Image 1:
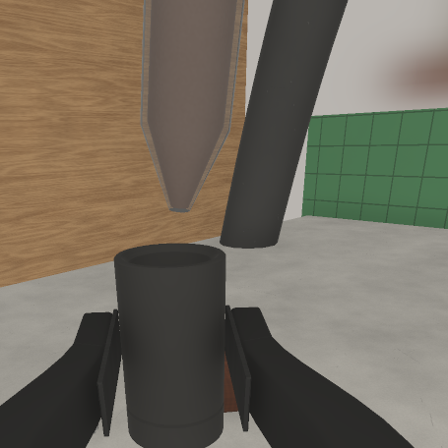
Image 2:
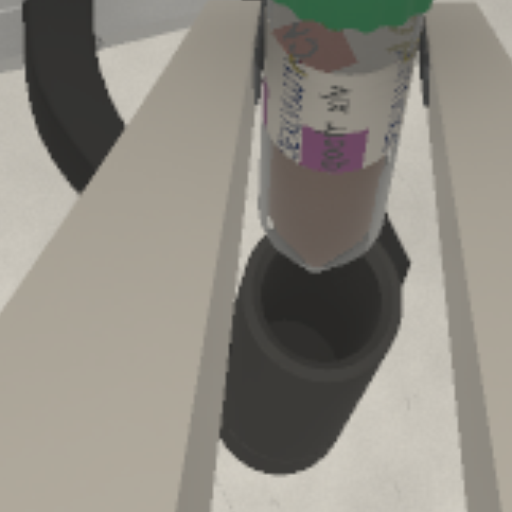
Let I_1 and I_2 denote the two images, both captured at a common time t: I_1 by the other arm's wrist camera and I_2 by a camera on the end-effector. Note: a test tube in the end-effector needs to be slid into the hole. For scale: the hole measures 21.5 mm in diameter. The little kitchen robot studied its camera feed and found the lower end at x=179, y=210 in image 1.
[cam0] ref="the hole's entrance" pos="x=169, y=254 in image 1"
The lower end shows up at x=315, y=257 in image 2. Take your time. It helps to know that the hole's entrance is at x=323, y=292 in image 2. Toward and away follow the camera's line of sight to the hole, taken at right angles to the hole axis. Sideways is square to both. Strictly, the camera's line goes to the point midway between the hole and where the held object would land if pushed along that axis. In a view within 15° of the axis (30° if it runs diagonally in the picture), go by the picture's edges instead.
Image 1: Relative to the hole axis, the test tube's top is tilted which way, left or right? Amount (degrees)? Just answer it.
6 deg right

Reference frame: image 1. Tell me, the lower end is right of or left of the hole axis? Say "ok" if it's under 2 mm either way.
right

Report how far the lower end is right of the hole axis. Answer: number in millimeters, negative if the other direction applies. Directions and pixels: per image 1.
3

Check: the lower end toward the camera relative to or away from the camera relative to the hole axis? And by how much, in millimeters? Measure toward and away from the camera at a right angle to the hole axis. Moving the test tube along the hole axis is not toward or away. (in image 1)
2 mm toward

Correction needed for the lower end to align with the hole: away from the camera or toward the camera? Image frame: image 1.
away

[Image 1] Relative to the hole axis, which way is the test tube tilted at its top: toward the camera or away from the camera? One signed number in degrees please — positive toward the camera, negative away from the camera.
4

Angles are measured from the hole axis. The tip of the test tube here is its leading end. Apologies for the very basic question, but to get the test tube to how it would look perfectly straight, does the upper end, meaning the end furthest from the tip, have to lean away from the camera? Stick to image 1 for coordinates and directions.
Yes

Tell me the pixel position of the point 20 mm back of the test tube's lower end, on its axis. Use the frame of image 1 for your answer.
x=185, y=117

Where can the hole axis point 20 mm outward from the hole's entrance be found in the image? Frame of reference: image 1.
x=166, y=170

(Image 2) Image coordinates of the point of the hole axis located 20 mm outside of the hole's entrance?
x=345, y=241

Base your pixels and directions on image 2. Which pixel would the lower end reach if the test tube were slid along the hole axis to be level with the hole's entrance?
x=304, y=284

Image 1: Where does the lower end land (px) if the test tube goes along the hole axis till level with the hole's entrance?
x=180, y=255
